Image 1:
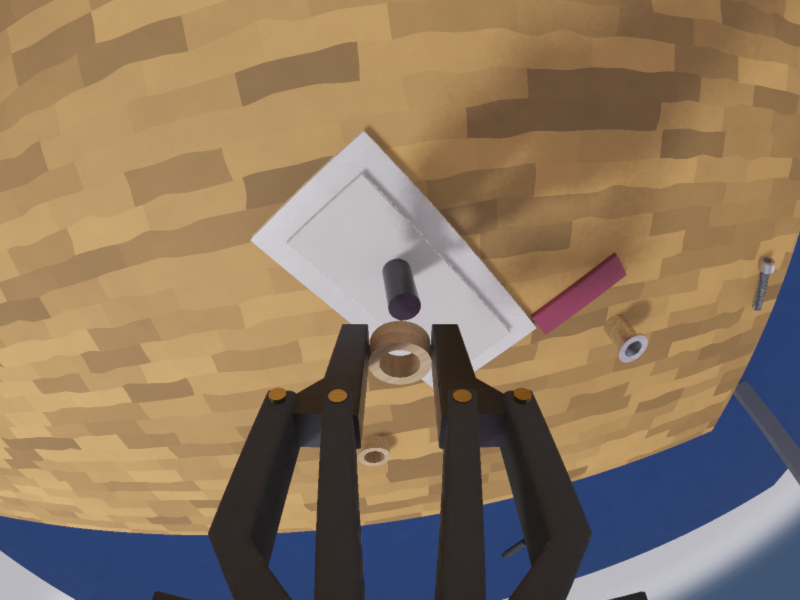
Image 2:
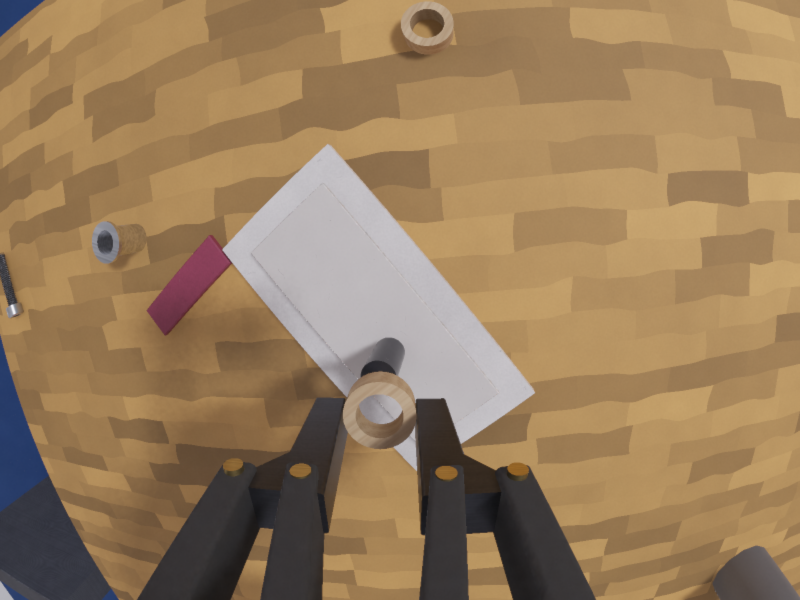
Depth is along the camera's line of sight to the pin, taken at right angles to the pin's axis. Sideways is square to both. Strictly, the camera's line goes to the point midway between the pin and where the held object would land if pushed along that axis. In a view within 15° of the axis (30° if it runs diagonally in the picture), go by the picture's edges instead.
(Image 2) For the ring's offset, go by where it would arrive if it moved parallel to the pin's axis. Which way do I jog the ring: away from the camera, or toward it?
away

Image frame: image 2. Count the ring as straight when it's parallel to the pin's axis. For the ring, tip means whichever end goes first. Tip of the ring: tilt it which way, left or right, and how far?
4.5° to the right

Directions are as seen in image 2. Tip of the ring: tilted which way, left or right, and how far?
4.5° to the left

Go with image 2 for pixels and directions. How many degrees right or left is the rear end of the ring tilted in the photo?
4.5° right.

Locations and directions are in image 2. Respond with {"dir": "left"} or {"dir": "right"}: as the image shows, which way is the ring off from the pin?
{"dir": "right"}

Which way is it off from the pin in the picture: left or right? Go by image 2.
Right

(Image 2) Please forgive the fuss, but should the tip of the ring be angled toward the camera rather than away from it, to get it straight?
Yes

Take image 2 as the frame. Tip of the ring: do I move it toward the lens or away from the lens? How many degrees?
Toward the lens, 7.4°

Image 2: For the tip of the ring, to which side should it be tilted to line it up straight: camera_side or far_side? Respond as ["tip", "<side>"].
["tip", "camera_side"]
